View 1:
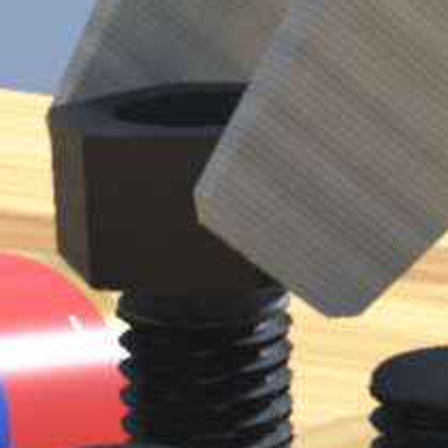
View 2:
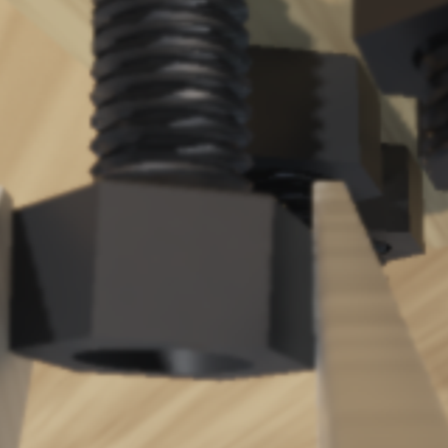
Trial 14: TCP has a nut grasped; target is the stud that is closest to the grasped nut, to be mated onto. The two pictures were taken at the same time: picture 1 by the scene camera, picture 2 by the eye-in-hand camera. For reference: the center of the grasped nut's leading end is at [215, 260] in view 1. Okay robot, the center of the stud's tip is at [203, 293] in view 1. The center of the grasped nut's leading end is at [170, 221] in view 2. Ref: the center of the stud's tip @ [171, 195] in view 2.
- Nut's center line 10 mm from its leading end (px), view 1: [208, 111]
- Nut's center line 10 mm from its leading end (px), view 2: [164, 359]
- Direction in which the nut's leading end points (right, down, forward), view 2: [0.03, -0.99, 0.14]
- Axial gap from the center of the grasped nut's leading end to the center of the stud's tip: 2.2 mm
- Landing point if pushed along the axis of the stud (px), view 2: [170, 191]
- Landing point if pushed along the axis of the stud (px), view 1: [216, 291]

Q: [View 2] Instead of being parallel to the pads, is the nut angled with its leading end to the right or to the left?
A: Right

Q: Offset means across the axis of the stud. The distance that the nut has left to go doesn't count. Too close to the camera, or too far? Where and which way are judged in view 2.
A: Too close.

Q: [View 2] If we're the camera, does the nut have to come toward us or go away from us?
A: away from us

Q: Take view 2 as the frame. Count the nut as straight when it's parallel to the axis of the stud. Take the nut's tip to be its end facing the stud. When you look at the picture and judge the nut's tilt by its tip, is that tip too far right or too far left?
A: The tip is too far right.

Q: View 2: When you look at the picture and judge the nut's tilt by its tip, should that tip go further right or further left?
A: The tip should go further left.
